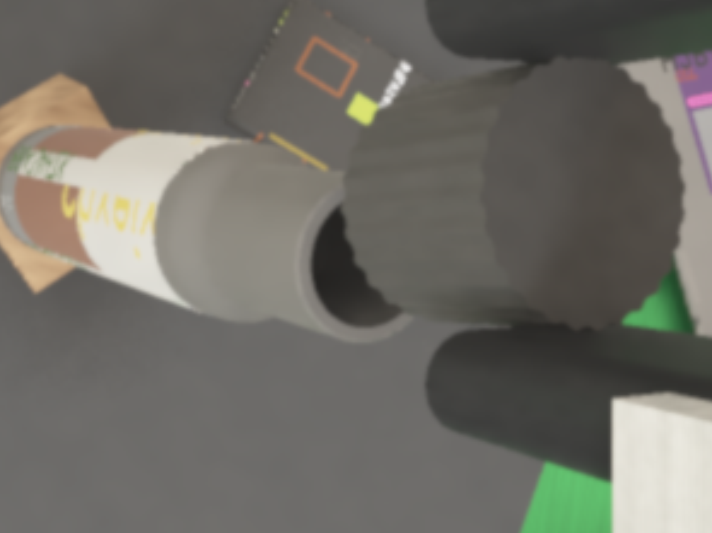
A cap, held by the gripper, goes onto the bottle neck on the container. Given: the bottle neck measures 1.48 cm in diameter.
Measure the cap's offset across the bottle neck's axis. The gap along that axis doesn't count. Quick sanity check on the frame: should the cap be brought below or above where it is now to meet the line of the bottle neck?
Below
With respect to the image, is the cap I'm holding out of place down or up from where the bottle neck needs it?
up
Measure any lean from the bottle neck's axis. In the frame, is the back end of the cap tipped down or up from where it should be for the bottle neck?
up
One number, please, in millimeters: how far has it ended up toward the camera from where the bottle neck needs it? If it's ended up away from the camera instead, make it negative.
-3.6 mm
